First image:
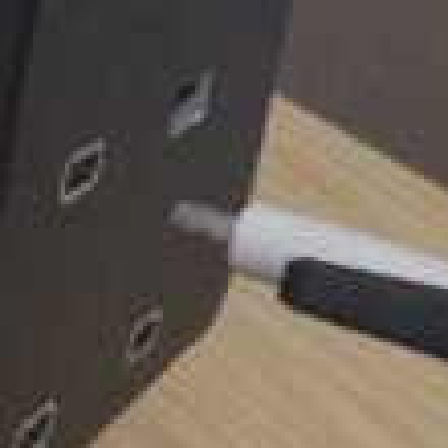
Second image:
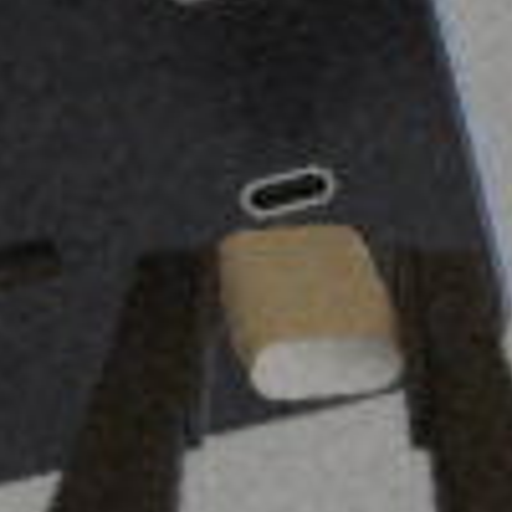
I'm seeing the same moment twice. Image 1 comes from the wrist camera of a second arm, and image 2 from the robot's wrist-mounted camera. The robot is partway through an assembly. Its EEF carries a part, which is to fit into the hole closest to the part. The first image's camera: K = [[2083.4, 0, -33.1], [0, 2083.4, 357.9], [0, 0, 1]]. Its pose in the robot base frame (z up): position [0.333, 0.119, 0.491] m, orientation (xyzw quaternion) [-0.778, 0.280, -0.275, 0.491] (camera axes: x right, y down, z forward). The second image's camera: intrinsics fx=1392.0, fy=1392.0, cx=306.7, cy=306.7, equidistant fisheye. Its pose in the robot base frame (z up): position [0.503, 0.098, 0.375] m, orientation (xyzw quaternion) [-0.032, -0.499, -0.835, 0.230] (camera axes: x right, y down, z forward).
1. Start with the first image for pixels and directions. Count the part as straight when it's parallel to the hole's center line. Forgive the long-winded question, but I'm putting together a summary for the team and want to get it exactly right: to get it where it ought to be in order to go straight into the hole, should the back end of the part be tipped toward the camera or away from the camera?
Away
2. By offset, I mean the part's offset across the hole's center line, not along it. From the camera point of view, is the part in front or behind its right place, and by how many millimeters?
Behind, 1.0 mm
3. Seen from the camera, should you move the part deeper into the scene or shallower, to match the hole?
Shallower
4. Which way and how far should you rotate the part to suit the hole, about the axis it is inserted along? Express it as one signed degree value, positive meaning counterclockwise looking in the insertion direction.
+16°
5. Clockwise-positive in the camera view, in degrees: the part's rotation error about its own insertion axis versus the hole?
16°
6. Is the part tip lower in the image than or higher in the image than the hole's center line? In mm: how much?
Lower, 1.3 mm
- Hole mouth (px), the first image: (82, 172)
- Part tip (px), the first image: (188, 216)
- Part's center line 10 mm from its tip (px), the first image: (291, 250)
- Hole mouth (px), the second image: (288, 192)
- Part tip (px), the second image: (277, 225)
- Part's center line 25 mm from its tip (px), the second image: (320, 347)
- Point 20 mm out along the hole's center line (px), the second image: (285, 285)
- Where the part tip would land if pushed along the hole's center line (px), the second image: (279, 181)
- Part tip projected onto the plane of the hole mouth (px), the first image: (81, 187)
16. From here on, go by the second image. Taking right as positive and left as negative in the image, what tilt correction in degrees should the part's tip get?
9°
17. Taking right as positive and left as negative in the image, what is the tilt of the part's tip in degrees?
-9°
